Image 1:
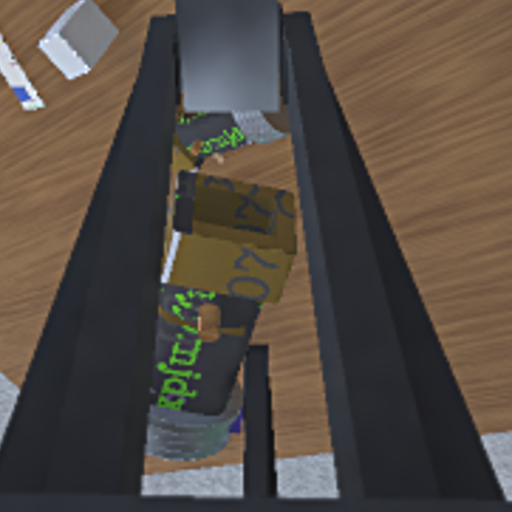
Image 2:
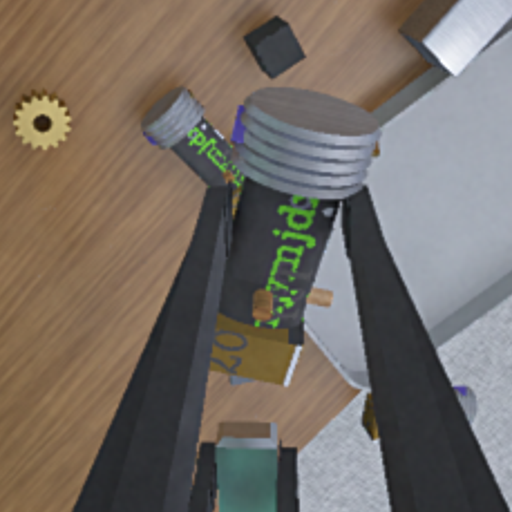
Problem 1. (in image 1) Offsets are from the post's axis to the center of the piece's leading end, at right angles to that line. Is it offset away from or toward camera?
Toward

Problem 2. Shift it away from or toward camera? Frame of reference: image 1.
Away

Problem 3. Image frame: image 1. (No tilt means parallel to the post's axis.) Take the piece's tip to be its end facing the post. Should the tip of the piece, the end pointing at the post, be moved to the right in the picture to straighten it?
No

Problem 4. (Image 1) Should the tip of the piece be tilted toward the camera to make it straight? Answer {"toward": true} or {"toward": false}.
{"toward": true}

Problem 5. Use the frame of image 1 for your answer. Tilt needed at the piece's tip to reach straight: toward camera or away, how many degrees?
Toward, 10°
